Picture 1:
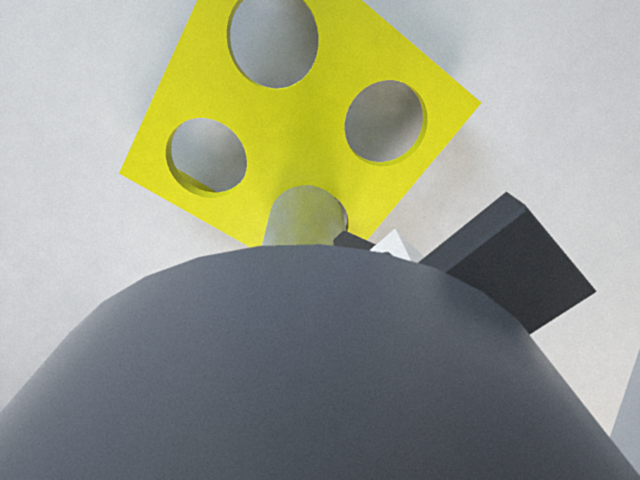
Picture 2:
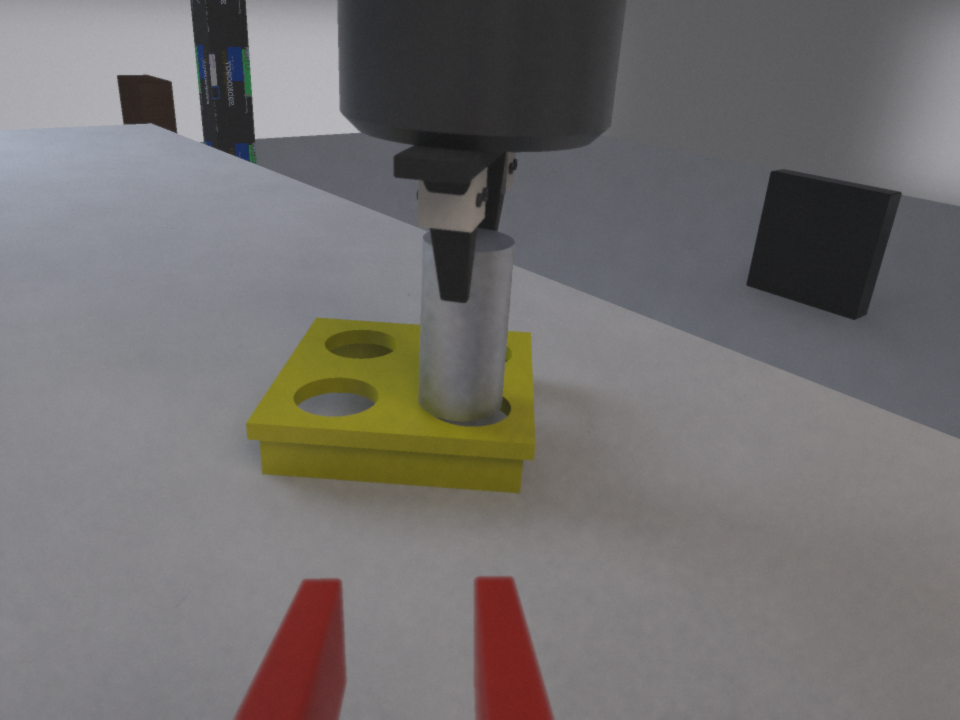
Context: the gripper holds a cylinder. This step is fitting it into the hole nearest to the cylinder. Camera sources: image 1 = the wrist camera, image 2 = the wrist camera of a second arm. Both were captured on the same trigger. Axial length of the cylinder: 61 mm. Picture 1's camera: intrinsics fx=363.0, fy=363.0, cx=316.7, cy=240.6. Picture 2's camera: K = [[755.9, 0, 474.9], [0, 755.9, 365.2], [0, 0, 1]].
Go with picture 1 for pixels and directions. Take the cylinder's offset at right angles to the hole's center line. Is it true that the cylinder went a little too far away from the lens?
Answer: No
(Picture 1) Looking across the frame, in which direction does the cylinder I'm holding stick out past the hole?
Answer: To the left.
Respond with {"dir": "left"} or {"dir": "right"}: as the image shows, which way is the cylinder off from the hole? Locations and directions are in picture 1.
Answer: {"dir": "left"}
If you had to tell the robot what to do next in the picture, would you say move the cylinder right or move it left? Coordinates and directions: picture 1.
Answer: I'd say move it right.
